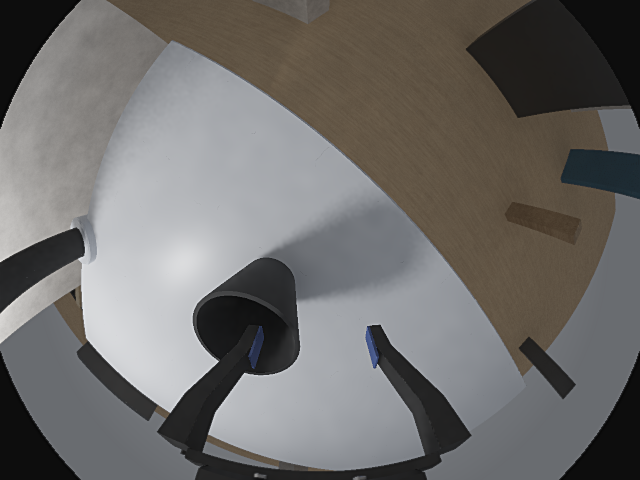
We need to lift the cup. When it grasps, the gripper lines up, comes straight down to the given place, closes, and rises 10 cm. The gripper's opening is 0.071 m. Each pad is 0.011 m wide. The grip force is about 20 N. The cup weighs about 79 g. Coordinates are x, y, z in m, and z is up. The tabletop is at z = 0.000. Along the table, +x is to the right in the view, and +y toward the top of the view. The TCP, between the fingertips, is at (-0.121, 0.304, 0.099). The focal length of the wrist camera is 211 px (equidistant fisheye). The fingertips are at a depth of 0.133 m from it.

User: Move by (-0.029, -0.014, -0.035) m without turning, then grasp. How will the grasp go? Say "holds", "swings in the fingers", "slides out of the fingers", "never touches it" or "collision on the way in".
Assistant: holds
